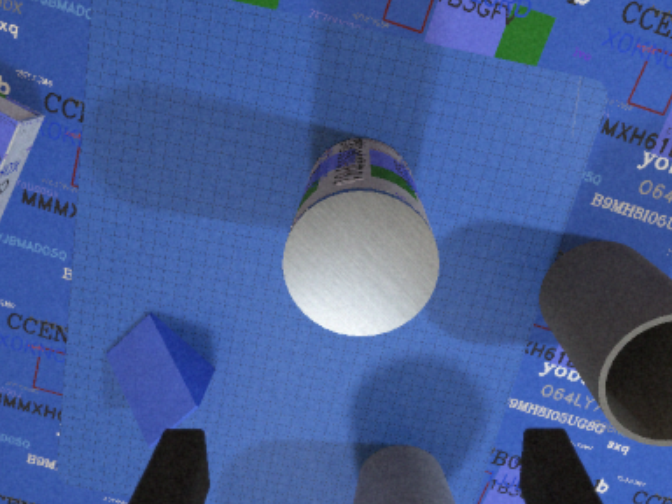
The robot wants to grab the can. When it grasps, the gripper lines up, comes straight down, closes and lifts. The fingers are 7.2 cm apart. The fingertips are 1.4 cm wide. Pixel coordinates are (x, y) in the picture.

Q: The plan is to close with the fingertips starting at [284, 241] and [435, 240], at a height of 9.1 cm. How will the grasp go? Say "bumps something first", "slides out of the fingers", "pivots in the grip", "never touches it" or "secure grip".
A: secure grip
